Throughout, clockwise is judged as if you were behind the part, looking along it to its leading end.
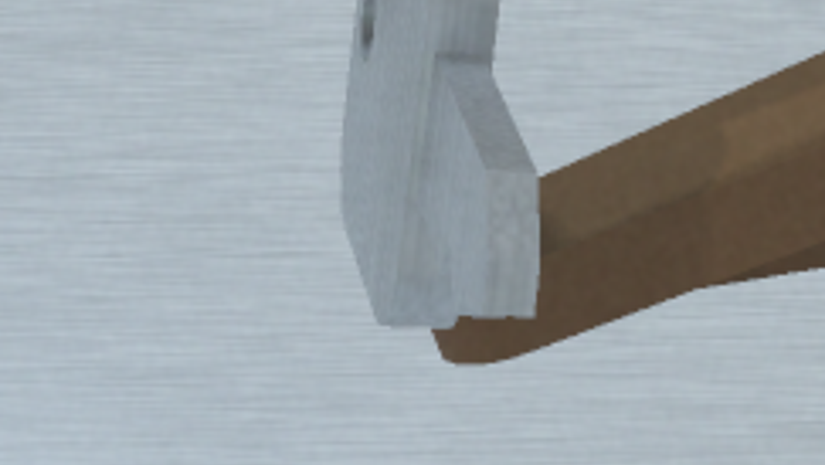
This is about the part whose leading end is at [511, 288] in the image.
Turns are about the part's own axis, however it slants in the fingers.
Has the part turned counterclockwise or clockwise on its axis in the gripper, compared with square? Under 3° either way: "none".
Counterclockwise

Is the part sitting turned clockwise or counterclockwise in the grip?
Counterclockwise
